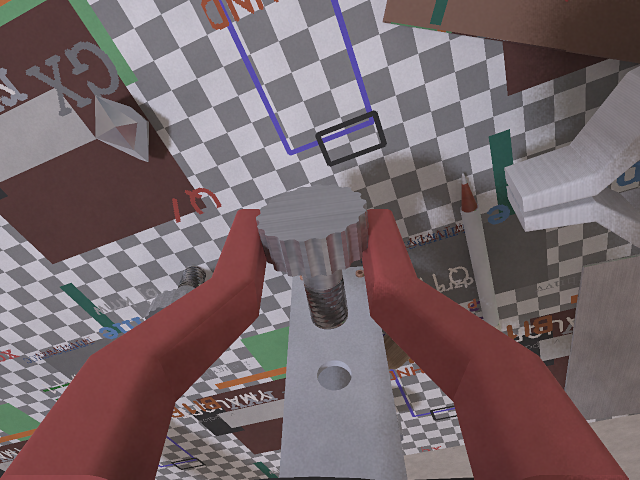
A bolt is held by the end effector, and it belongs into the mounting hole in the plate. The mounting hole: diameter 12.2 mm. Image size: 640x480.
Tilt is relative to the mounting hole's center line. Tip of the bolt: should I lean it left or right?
Left.
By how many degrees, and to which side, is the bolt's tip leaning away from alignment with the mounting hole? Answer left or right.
4 degrees, right
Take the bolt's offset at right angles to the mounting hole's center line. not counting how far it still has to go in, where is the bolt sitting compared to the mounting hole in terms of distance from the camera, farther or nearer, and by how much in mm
farther, 2.4 mm
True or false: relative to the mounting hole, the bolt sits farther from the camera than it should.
True
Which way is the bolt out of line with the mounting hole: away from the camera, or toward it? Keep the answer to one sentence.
It is out of line away from the camera.
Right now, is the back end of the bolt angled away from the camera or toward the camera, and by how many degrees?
Away from the camera, 3 degrees
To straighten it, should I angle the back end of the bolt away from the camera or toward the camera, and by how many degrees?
Toward the camera, 3 degrees
